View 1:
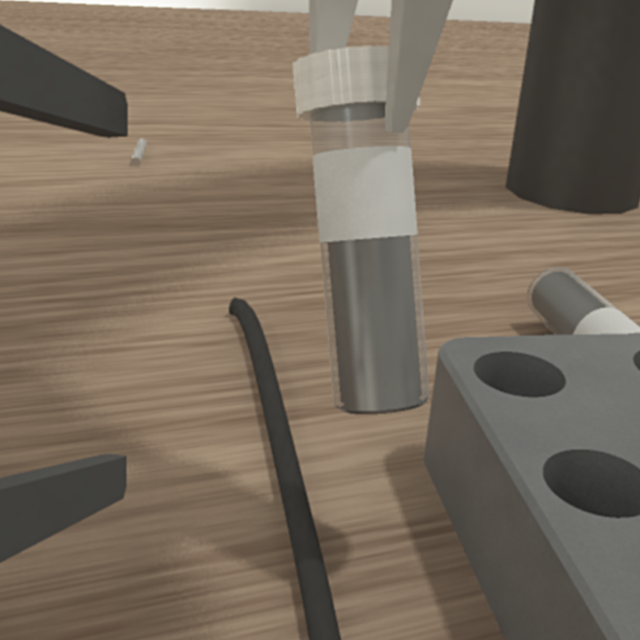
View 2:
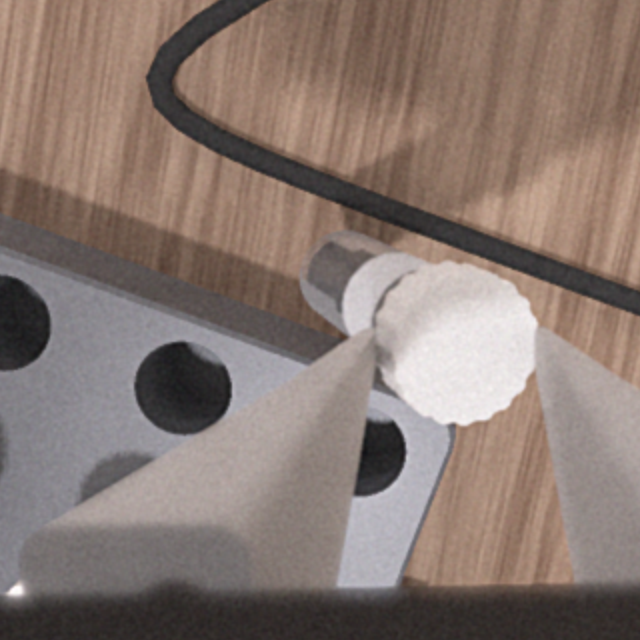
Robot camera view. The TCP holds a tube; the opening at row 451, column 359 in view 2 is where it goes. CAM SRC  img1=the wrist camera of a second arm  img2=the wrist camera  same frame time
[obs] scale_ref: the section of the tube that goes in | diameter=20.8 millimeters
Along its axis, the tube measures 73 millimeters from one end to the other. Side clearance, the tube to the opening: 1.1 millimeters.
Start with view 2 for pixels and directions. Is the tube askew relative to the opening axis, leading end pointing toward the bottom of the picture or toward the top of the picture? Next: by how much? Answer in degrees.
up, 4°
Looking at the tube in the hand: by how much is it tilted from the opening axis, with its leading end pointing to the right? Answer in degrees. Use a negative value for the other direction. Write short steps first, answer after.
Leading end at (343, 274)
50 mm back along its center line: (418, 319)
If it were straight, that would be at (310, 306)
The difference has a component of 105.5 px to the right
At about 5.52 px/mm, that's 105.5 / 5.52 = 19.1 mm
Its rear end leans asin(19.1 / 50) = 22° that way, so its leading end points to the left
So: -22
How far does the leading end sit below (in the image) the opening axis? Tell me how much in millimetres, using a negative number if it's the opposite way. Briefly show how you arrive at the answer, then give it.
Leading end at (343, 274), opening at (359, 451)
Gap along the axis ≈ 3.8 mm
Pushed straight in, it lands at (344, 272)
Its miss has a component of 179.2 px toward the top of the picture
Scale that way ≈ 4.12 px/mm
Offset = 179.2 / 4.12 = 43.5 mm
So: -43.5
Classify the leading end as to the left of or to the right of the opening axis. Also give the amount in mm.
left, 2.4 mm
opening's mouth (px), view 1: (519, 373)
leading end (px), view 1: (381, 405)
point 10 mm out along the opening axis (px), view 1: (526, 337)
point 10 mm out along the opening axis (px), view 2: (354, 464)
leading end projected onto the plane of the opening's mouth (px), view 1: (380, 420)
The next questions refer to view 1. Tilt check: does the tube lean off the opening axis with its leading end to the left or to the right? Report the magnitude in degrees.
right, 12°
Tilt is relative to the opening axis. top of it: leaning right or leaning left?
left
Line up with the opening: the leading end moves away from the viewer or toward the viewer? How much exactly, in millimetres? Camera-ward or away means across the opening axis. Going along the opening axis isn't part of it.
away, 31.5 mm
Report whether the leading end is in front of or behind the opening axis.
in front
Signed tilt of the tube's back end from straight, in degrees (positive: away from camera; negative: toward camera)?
+19°
